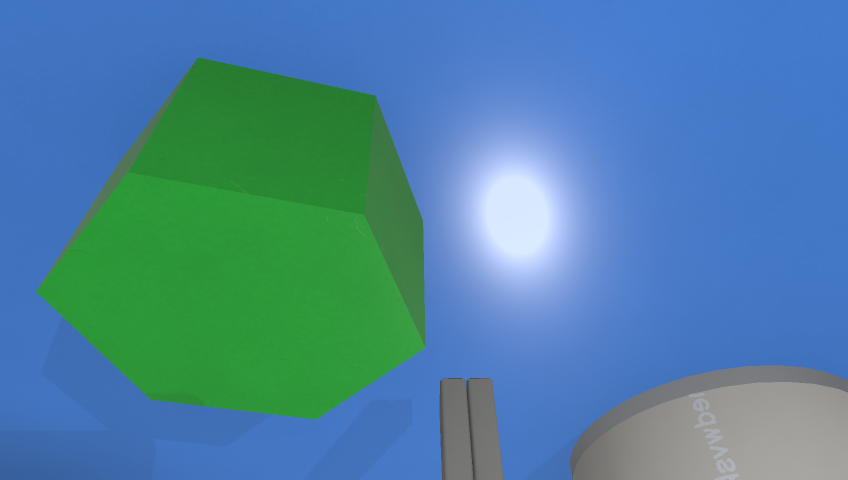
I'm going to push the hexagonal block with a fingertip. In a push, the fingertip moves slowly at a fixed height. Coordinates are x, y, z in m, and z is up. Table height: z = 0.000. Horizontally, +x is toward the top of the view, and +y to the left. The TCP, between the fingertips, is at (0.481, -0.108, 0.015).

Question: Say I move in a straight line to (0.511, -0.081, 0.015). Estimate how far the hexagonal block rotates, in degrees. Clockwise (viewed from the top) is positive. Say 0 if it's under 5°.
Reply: 0
